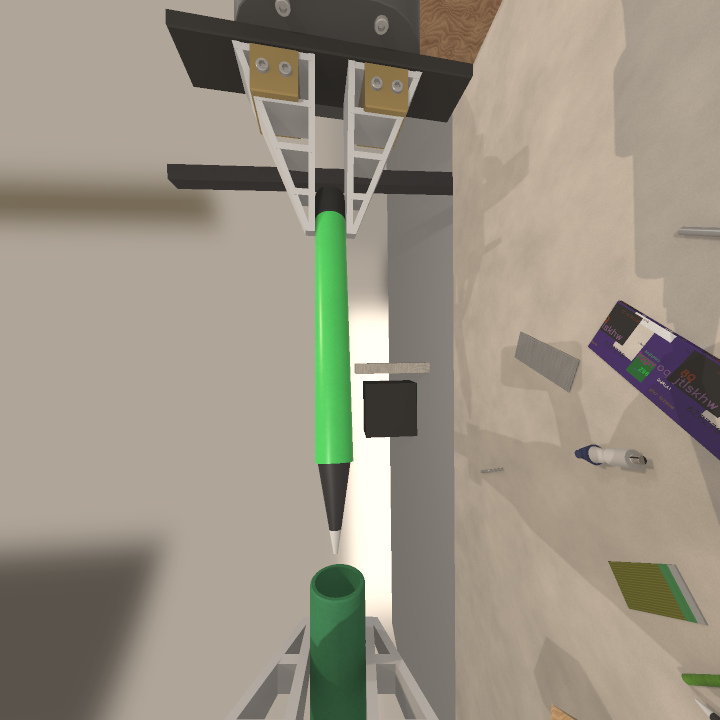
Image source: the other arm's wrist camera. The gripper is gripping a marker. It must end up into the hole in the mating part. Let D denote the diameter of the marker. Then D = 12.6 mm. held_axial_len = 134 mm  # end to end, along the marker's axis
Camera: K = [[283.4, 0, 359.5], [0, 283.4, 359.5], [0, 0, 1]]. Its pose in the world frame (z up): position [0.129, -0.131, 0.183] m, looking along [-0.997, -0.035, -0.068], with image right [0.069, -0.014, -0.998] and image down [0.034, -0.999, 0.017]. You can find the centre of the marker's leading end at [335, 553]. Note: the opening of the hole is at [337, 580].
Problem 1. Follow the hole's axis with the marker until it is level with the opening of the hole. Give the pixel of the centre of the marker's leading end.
[335, 571]
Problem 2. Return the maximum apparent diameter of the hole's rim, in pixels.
45 px
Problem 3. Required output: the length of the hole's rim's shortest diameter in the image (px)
31 px
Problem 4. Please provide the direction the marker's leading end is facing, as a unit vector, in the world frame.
[0.30, -0.95, -0.01]
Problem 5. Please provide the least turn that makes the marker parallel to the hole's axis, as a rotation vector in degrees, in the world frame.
[-1, 0, -11]
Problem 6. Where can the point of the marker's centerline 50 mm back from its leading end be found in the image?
[333, 390]
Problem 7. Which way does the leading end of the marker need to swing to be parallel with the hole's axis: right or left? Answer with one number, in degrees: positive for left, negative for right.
+0.7
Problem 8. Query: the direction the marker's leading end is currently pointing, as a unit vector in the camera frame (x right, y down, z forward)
[0.04, 0.96, -0.26]
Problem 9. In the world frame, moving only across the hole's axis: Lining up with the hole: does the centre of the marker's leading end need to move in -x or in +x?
+x
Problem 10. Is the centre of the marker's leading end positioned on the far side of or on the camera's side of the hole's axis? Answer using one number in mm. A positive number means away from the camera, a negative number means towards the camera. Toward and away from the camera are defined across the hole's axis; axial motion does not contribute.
+3.9
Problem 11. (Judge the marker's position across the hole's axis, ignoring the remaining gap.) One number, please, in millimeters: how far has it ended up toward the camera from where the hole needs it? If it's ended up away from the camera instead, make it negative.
-3.9 mm
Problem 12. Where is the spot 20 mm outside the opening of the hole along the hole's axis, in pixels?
[337, 509]
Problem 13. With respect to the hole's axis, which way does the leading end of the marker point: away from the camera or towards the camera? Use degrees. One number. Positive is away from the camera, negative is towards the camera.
-11.1
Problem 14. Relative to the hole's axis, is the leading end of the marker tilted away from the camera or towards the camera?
Towards
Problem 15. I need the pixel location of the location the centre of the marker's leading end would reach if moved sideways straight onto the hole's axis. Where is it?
[337, 561]
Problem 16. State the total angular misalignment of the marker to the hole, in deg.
11.2 degrees
